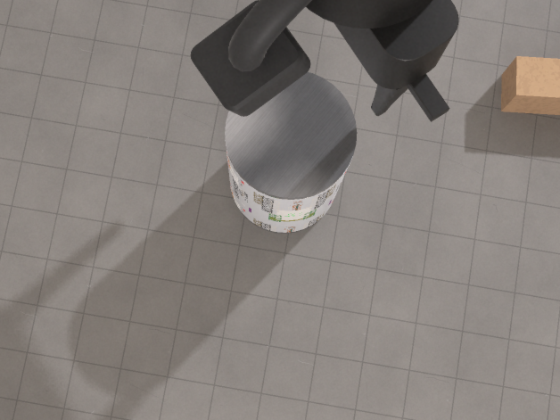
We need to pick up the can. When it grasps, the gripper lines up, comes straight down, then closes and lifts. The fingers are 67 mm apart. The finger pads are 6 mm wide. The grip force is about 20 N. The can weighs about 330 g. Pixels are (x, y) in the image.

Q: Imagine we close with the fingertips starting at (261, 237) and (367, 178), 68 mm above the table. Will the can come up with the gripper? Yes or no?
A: No
